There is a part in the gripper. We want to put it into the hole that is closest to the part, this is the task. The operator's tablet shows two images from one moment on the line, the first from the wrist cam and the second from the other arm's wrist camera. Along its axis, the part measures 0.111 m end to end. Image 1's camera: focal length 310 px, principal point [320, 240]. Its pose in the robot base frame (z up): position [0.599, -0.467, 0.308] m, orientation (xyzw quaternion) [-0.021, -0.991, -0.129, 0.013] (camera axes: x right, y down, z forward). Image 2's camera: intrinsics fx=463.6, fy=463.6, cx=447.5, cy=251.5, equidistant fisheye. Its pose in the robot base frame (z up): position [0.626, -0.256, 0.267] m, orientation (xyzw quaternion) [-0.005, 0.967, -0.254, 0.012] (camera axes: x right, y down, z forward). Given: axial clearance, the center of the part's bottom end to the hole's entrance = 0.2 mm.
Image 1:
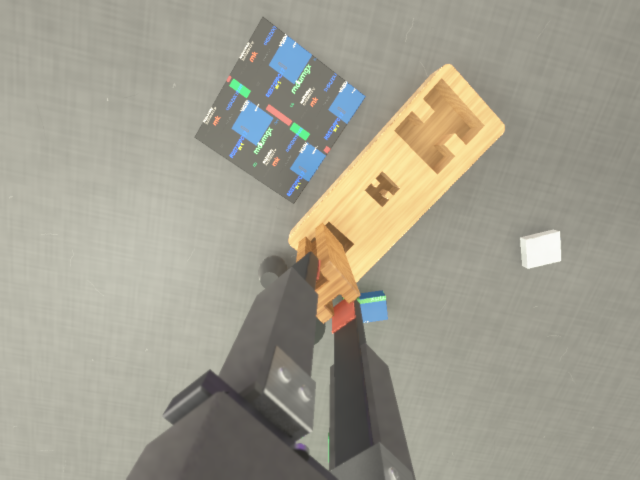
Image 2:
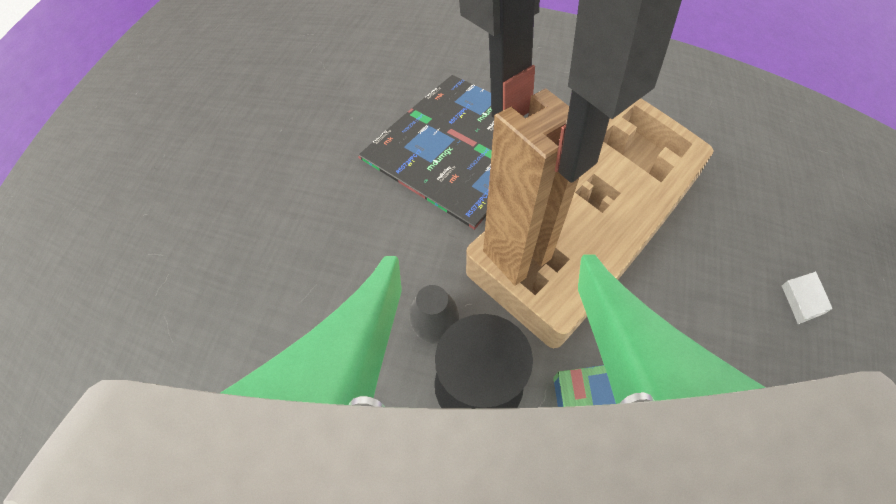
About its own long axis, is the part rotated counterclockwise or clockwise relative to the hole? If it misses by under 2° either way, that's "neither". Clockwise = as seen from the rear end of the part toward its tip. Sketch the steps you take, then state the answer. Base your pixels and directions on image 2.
Across its tip, its midline runs from [502, 240] to [532, 271]
Matched to the hole, that would run from [500, 241] to [534, 270]
So it's rolled about 8° clockwise
Answer: Clockwise

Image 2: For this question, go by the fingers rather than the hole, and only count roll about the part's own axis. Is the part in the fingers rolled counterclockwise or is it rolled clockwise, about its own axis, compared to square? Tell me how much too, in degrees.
Clockwise, 1°

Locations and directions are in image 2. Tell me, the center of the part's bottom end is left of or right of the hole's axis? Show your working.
Tip at [517, 255], hole at [532, 259]
Gap along the axis ≈ 0.2 mm
Pushed straight in, it lands at [517, 255]
Its miss has a component of 15.3 px left
Scale that way ≈ 1.68 px/mm
Offset = 15.3 / 1.68 = 9.1 mm
Answer: Left
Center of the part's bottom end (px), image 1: [320, 243]
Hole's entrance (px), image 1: [329, 245]
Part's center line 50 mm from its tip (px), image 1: [322, 260]
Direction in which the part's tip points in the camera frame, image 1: [-0.03, -0.26, 0.97]
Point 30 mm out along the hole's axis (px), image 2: [539, 232]
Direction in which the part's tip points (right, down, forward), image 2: [0.02, 0.49, 0.87]
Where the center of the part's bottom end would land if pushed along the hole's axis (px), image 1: [320, 243]
